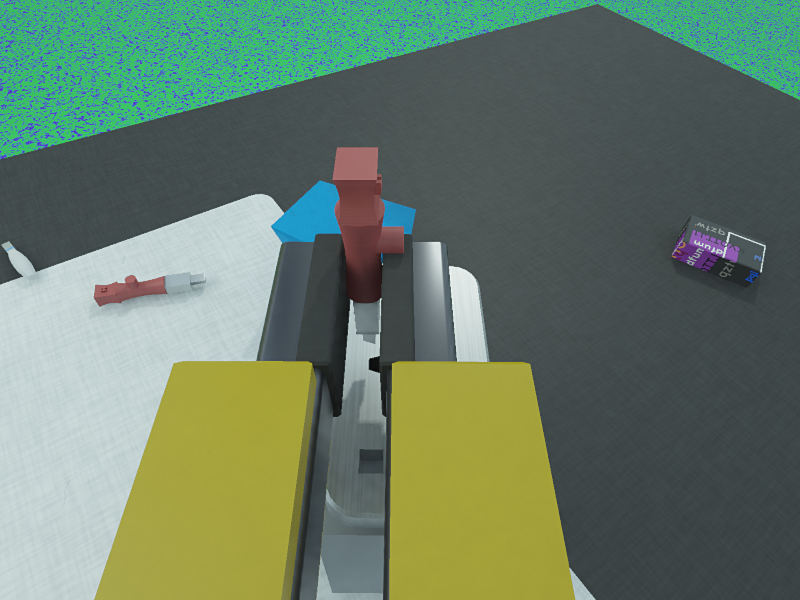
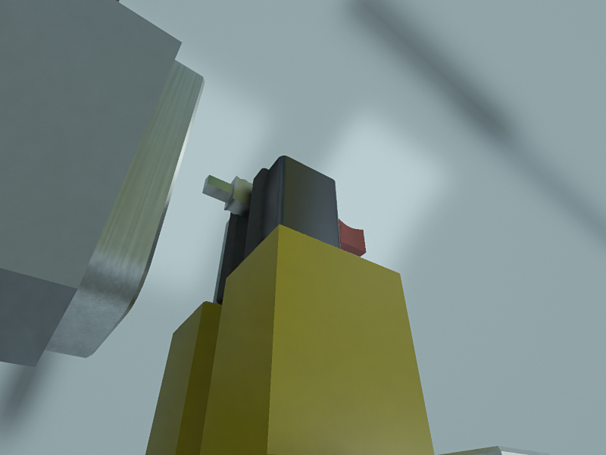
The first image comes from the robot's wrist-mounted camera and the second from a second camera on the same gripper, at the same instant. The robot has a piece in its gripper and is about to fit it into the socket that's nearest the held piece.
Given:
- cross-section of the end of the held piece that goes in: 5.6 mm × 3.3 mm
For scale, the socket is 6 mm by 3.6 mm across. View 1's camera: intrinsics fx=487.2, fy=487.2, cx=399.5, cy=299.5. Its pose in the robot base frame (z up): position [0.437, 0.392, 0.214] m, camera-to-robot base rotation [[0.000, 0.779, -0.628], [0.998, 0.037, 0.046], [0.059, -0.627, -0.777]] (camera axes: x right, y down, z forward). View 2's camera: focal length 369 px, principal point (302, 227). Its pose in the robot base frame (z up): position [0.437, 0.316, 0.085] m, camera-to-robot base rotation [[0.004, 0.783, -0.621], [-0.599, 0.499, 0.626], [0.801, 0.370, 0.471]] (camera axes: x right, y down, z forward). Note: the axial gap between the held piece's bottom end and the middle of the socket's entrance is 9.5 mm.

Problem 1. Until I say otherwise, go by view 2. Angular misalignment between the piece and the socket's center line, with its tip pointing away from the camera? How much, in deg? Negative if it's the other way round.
+2

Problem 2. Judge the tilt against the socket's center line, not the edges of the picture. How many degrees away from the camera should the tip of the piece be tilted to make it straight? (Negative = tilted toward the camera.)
-2°

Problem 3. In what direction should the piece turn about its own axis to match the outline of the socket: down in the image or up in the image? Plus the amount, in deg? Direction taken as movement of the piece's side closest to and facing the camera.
0 degrees

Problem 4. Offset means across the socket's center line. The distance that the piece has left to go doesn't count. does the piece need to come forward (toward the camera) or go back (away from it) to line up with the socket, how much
forward, 0.8 mm

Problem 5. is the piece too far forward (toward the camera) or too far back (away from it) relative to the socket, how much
too far back, 0.8 mm
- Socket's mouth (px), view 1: (375, 364)
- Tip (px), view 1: (369, 335)
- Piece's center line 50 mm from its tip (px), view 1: (357, 184)
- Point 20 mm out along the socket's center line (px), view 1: (376, 321)
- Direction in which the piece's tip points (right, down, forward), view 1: [0.00, 0.62, 0.78]
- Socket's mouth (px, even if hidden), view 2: (168, 178)
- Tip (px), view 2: (205, 182)
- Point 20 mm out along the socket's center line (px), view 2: (235, 208)
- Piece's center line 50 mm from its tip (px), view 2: (346, 241)
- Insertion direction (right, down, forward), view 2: [-0.80, -0.37, -0.47]
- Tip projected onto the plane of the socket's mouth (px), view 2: (172, 167)
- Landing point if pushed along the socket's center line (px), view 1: (369, 354)
